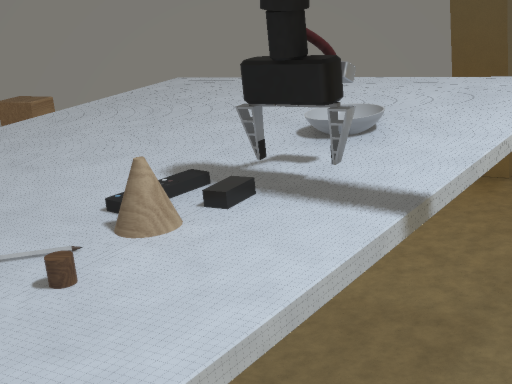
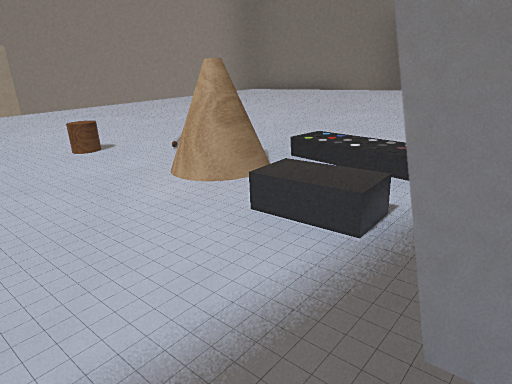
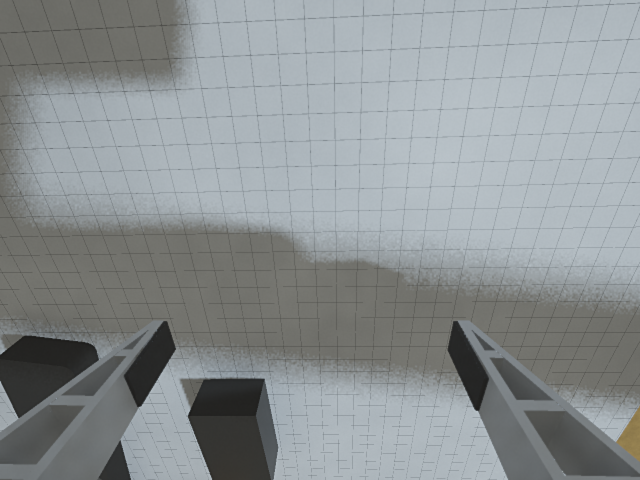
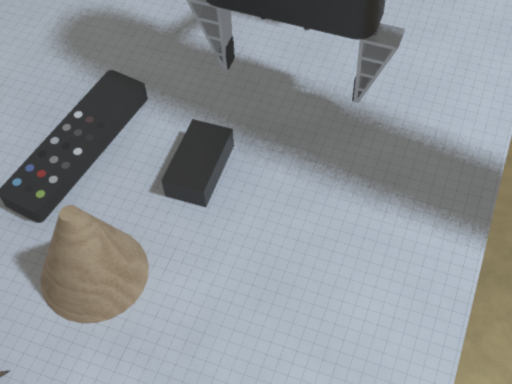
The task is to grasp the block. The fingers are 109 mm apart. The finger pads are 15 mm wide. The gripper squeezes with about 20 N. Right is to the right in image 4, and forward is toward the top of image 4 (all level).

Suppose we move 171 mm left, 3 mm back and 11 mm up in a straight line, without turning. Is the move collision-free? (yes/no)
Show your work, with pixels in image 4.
Path of the gripper's tip: (291, 79) to (87, 76)
Height above the table: 30 mm to 41 mm
Nothing is in the way.
Answer: yes
